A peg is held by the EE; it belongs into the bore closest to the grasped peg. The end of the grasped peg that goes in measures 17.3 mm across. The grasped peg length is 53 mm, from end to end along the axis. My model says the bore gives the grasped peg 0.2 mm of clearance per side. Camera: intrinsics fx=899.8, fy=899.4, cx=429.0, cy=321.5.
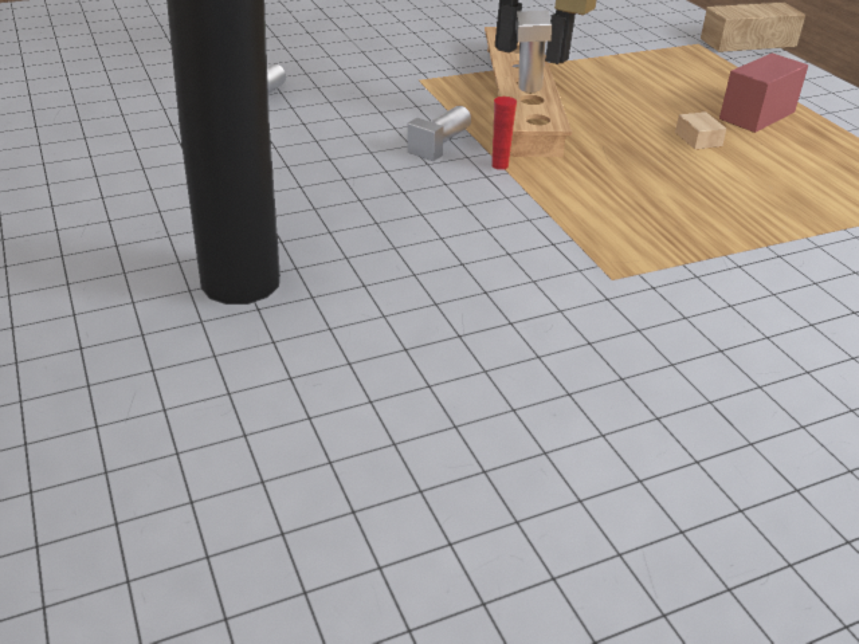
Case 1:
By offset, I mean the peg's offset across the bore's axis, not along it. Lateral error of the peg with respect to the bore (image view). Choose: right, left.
Left
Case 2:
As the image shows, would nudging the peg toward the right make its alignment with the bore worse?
No
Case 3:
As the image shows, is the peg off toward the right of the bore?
No
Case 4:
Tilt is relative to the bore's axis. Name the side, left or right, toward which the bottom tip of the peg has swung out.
right
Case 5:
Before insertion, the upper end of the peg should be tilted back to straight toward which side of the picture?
Right
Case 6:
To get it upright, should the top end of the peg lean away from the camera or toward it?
away
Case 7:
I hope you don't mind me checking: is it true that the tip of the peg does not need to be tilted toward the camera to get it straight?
No
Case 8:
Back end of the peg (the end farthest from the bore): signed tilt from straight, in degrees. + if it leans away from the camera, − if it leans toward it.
-6°
